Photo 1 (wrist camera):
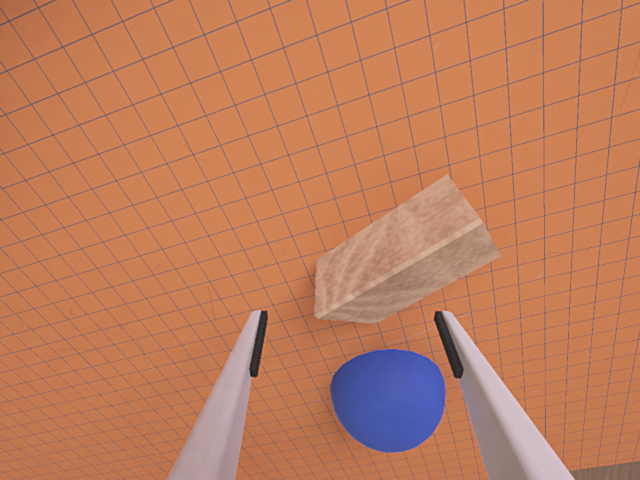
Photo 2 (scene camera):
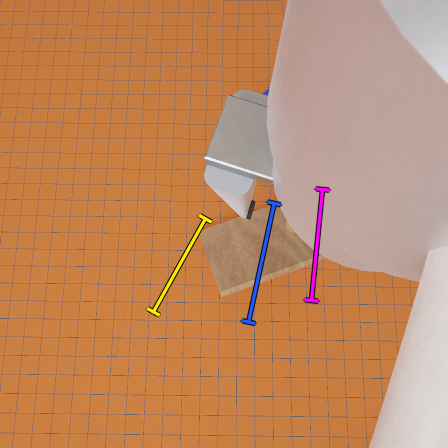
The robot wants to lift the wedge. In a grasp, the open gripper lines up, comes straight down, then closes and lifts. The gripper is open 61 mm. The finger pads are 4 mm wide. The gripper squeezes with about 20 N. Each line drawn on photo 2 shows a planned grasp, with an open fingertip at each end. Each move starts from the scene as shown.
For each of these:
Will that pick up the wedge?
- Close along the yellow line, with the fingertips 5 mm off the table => No
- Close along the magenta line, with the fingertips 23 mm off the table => No
